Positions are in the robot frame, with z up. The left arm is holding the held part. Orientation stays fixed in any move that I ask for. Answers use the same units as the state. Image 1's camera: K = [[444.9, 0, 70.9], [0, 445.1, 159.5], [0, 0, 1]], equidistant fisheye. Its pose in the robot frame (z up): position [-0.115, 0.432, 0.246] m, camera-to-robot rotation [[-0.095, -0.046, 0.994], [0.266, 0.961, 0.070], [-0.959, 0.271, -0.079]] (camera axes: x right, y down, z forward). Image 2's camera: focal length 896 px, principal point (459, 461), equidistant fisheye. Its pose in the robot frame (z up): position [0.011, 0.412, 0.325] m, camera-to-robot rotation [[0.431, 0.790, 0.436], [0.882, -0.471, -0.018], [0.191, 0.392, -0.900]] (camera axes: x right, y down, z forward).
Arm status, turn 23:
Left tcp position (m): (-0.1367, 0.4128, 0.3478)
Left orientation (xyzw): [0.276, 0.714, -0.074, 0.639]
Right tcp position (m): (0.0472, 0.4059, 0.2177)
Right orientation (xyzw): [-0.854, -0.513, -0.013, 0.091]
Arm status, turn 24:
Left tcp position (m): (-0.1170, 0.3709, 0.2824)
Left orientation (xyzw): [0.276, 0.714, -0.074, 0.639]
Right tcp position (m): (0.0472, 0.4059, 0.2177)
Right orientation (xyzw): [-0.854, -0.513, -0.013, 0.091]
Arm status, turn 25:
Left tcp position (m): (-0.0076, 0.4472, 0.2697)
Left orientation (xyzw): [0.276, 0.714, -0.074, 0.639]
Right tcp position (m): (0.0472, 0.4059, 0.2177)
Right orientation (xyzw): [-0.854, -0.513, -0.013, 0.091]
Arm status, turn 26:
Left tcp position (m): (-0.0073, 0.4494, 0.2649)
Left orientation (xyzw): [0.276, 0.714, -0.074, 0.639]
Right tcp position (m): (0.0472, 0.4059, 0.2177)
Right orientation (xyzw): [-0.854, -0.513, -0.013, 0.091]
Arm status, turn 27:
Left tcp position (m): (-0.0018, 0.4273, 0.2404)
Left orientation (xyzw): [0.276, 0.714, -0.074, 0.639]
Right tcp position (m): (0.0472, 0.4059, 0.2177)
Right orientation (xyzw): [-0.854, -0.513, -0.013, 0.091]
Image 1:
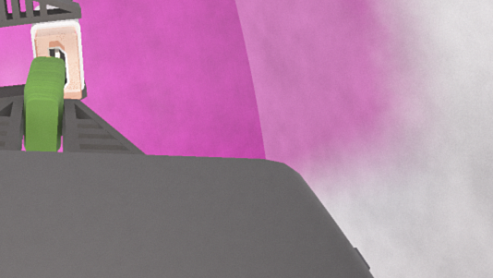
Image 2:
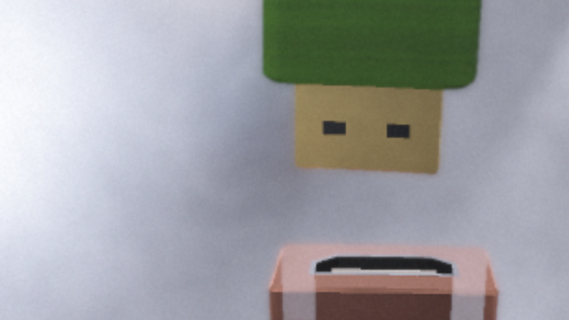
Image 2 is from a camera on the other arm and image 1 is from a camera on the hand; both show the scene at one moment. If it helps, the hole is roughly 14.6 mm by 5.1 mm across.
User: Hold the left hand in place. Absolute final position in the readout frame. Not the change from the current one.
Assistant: (-0.0018, 0.4273, 0.2404)
